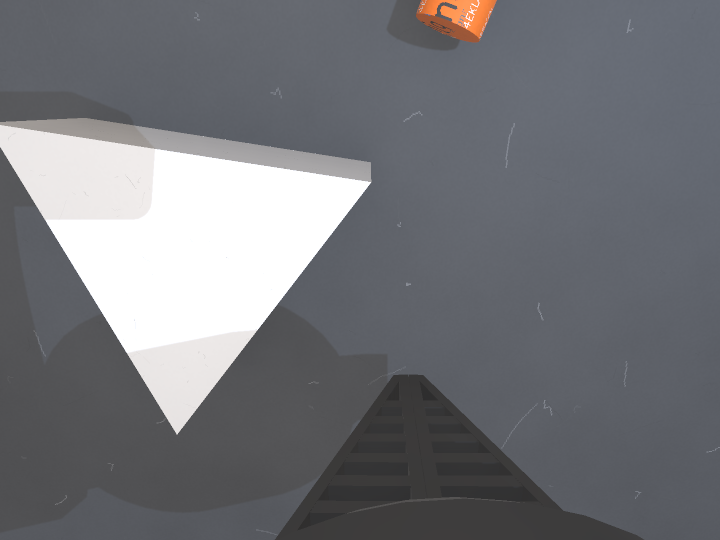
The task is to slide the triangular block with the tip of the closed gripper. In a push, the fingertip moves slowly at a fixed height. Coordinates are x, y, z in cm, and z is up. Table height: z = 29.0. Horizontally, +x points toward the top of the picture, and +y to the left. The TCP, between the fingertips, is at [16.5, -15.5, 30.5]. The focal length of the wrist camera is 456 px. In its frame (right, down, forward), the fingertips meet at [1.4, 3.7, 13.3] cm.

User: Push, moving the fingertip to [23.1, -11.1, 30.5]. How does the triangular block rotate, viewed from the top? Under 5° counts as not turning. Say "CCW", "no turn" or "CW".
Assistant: CCW

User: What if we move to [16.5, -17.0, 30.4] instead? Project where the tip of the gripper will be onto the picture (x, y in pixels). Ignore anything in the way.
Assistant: [458, 394]

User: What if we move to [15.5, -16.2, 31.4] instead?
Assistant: [433, 448]
